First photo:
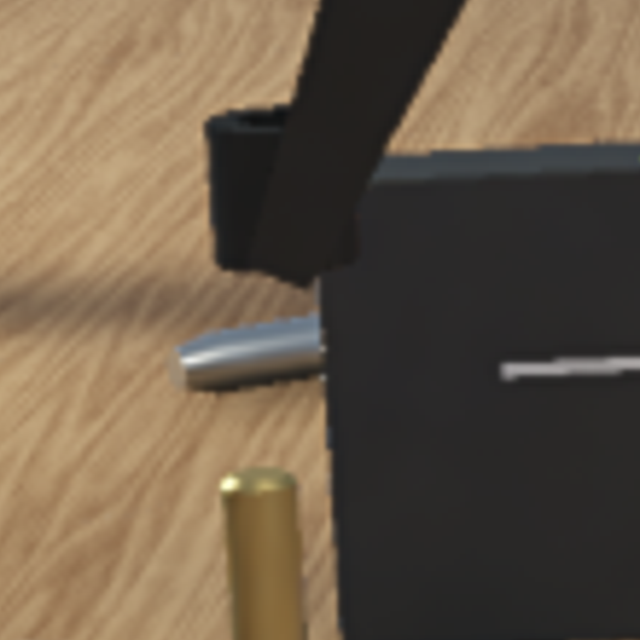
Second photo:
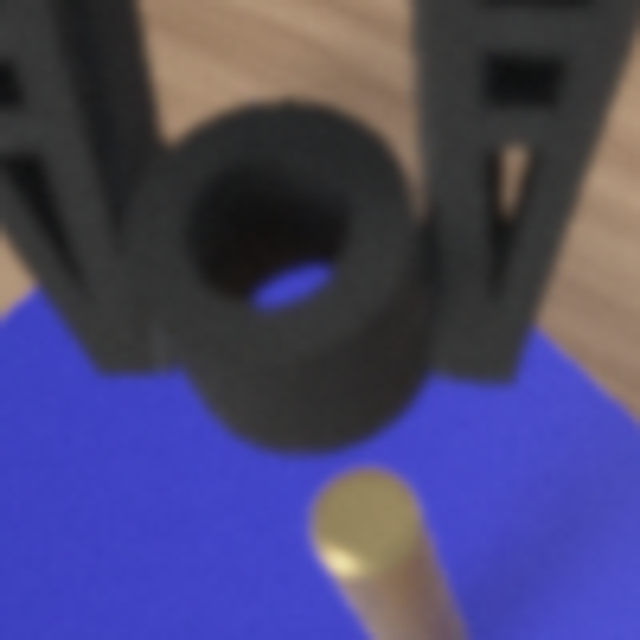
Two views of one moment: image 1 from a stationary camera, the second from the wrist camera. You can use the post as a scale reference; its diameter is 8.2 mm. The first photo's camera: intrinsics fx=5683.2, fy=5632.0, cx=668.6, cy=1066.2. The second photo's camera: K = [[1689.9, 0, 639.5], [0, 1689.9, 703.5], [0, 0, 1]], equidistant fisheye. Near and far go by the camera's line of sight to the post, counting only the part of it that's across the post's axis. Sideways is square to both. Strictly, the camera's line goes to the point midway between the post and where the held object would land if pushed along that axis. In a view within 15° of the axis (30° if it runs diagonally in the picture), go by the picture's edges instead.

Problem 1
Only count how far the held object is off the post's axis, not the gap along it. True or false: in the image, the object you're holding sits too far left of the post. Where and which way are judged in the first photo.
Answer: False
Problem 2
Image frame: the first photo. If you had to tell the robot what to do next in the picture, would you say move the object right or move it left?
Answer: I'd say move it left.
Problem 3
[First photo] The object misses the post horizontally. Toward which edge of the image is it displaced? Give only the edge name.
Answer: right
